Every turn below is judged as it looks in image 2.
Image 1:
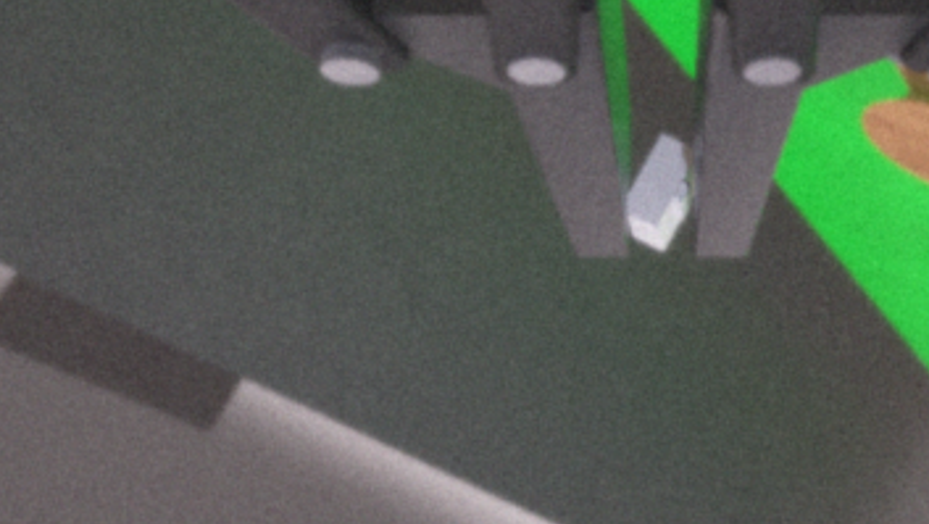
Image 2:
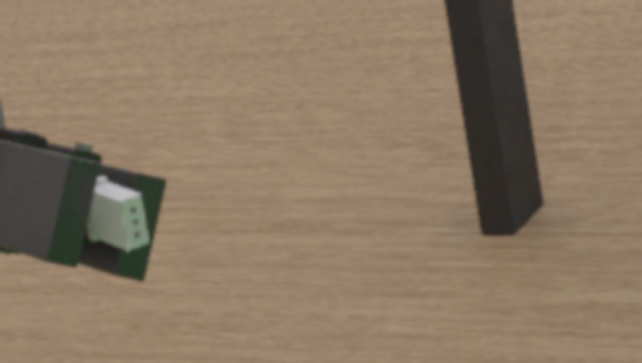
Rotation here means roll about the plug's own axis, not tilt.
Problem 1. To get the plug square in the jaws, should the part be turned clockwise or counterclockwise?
Clockwise
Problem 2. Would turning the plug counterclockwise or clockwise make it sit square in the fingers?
Clockwise
